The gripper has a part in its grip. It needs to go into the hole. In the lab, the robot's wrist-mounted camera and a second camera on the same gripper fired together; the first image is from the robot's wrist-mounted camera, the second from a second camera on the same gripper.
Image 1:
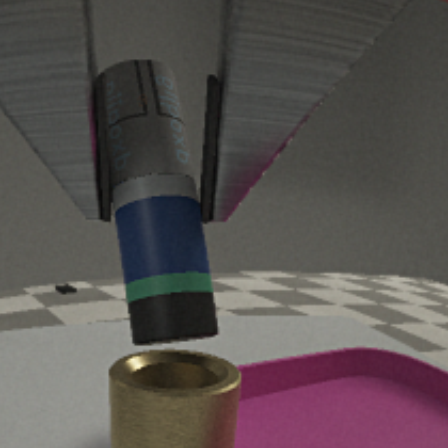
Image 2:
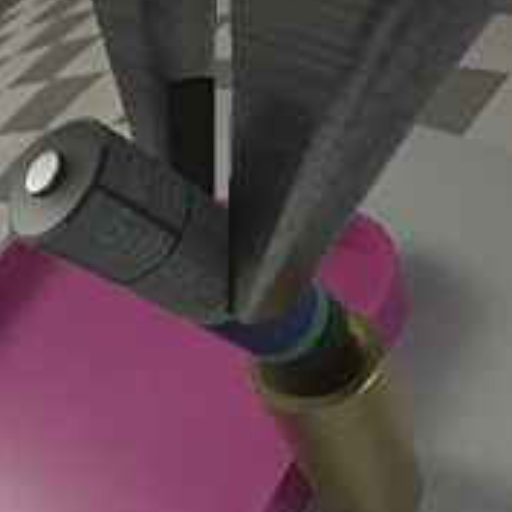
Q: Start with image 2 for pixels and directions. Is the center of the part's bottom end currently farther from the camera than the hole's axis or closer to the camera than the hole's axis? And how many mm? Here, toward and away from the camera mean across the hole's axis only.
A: 0 mm

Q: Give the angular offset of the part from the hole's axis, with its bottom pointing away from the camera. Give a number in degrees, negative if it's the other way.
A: +13
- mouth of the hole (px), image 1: (175, 368)
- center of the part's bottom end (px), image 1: (176, 340)
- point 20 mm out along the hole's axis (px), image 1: (178, 250)
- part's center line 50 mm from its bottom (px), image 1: (134, 79)
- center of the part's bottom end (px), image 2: (305, 332)
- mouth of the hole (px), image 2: (313, 353)
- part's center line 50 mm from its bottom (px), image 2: (51, 177)
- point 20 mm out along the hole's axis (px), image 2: (270, 264)
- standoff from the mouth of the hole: 5 mm
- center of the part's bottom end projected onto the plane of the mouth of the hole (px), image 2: (315, 352)
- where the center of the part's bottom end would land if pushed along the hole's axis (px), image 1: (175, 369)

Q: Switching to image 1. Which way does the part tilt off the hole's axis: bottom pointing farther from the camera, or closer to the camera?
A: closer

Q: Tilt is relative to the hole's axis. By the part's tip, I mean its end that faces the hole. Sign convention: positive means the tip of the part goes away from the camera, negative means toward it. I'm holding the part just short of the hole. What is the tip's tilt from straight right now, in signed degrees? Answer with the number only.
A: -19
